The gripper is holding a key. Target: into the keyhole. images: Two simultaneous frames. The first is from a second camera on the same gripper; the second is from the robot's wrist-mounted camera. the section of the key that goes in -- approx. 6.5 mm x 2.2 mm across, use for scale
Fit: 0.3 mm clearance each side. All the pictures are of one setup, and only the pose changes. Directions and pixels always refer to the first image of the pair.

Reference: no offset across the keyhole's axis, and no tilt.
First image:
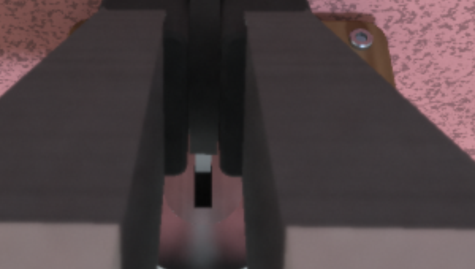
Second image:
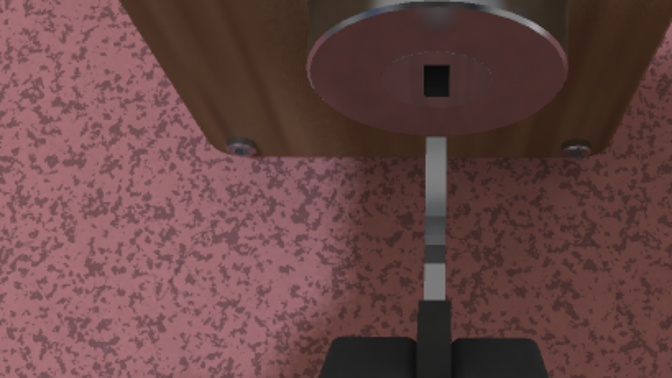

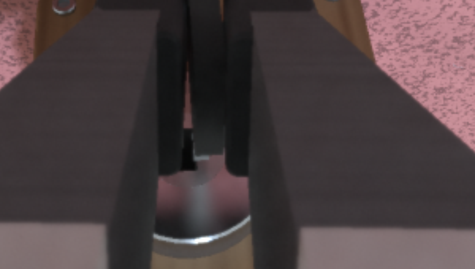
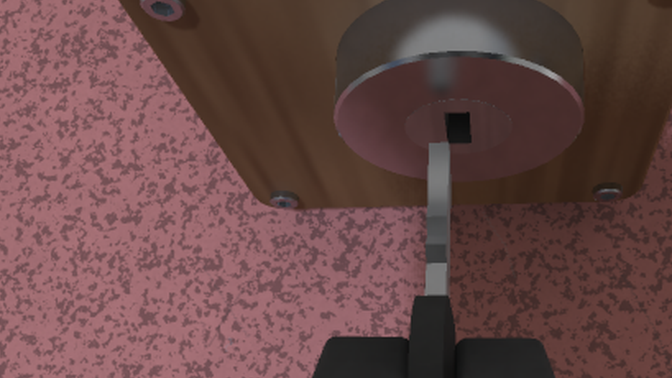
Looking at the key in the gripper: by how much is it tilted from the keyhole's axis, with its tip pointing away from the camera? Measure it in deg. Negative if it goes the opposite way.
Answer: 0.0
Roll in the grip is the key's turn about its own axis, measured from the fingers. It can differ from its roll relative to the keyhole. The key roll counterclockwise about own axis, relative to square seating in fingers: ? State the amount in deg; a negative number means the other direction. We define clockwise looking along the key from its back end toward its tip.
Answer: 5.1
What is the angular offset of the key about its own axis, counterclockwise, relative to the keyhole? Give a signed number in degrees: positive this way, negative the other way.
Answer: 0.3
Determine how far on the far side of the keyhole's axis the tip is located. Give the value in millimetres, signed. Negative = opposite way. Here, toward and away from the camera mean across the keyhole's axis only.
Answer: -2.4

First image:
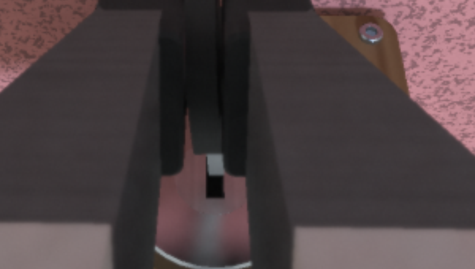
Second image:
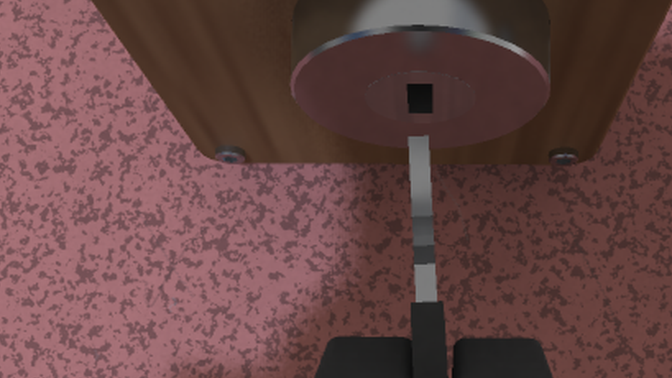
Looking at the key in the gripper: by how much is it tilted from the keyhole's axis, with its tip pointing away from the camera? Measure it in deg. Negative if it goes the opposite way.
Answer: 0.2
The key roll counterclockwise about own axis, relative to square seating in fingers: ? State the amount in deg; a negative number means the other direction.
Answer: 0.0
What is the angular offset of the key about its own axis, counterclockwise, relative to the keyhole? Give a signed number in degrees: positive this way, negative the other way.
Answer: 0.0
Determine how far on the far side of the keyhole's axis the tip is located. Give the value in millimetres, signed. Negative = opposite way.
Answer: -1.4
